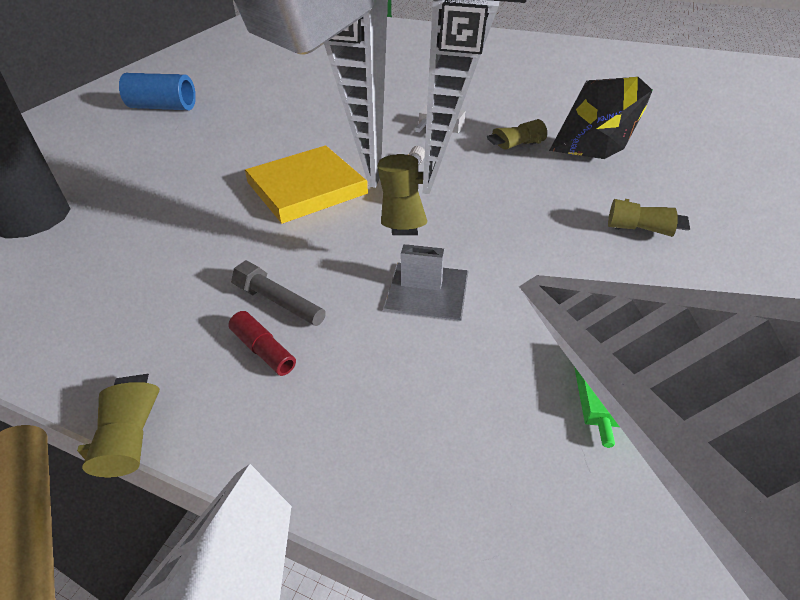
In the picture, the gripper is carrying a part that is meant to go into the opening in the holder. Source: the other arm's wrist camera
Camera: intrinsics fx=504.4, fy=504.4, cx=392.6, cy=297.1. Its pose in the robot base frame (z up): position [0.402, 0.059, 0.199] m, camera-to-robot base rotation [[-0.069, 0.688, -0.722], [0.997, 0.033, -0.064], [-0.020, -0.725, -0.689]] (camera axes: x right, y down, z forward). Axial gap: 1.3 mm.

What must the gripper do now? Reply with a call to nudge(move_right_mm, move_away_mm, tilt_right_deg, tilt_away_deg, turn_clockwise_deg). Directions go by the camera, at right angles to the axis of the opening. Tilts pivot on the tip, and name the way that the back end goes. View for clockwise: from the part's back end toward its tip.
nudge(9.8, -13.4, 5, 2, 3)
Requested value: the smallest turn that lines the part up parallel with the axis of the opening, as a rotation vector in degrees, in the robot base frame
[-5, -2, 0]
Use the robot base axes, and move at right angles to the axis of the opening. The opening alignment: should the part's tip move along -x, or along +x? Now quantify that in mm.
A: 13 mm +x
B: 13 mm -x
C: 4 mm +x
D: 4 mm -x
A
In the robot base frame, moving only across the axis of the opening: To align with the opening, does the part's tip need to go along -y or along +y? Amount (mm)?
+y, 10 mm
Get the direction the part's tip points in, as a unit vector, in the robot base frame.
[-0.04, 0.08, -1.00]
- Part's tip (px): (405, 234)
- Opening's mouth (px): (422, 250)
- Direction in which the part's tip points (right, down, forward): [0.10, 0.70, 0.71]
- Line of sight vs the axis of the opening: 52°
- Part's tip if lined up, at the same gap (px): (422, 248)
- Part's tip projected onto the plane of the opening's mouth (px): (405, 236)
